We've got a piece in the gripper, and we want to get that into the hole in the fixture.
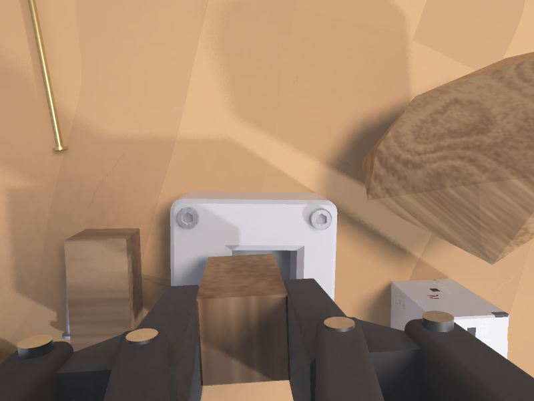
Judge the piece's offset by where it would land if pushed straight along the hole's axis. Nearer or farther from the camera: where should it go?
farther
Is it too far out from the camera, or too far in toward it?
Too far in toward the camera, 2.4 mm.
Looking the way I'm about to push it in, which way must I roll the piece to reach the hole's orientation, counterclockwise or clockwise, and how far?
Clockwise, 3°.
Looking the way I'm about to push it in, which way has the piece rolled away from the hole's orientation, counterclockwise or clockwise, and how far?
Counterclockwise, 3°.
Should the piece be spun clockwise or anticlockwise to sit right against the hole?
clockwise
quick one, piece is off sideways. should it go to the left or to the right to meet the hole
to the right
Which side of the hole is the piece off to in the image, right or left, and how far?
Left, 6.4 mm
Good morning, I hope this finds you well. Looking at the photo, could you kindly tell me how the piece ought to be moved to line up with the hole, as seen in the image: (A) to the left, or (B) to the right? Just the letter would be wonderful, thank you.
B
